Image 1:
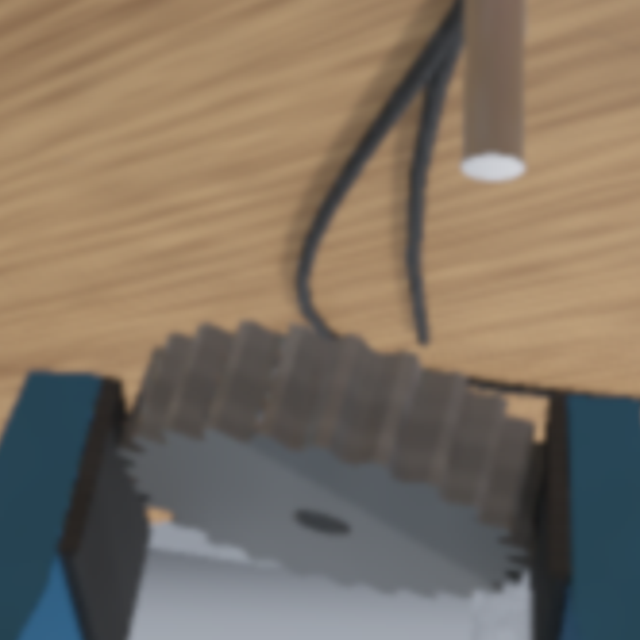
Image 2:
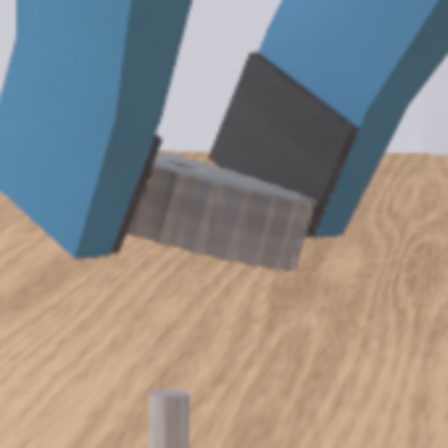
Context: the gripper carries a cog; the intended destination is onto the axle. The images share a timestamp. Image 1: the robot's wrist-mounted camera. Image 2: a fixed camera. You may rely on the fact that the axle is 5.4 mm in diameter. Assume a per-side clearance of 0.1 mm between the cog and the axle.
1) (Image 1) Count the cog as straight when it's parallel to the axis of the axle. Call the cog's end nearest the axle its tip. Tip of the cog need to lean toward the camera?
Yes
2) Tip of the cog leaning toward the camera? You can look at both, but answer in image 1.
No
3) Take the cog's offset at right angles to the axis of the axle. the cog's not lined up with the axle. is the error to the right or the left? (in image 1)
to the left
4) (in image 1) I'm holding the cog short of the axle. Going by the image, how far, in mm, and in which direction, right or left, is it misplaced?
12 mm, left
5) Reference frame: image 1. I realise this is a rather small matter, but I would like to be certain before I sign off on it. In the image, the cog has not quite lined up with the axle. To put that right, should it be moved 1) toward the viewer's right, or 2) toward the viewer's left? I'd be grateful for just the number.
1
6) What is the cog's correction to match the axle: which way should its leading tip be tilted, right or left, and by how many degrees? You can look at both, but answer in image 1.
Left, 12.3 degrees
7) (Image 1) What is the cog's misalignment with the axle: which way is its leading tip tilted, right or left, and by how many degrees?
Right, 12.3 degrees
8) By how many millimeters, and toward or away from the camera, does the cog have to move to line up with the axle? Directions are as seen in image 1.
13 mm toward the camera.
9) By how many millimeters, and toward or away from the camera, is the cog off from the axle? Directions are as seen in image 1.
13 mm away from the camera.
